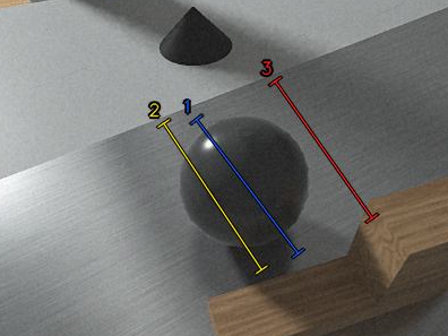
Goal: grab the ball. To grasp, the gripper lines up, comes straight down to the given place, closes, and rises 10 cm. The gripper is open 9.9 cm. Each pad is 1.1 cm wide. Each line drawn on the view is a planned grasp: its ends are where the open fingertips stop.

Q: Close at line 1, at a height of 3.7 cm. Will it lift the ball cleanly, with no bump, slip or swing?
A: Yes.
